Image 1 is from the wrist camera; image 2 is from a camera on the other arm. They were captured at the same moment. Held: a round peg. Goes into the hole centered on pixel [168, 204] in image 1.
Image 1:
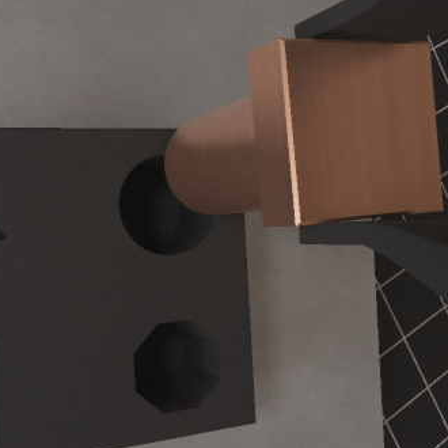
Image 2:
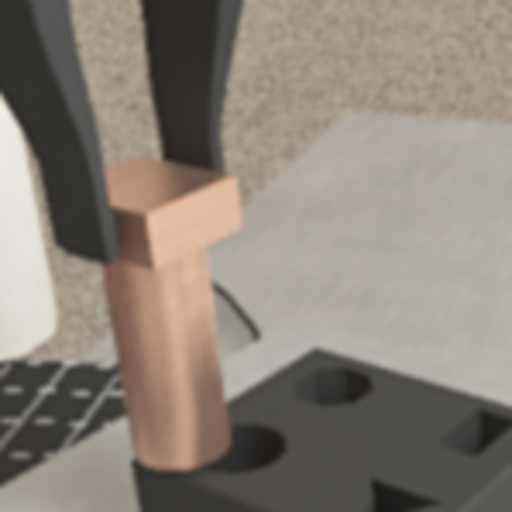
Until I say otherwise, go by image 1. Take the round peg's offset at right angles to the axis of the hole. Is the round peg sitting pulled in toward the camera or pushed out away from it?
Pushed out away from the camera, 10.3 mm.

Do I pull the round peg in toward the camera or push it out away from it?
Pull it in toward the camera, 10.3 mm.

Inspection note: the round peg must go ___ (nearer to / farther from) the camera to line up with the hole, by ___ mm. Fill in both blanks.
Nearer to, 10.3 mm

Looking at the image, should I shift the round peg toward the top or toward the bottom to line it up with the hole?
Shift it toward the bottom of the image.

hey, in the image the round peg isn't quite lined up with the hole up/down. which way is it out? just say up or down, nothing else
up

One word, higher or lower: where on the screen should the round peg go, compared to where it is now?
lower
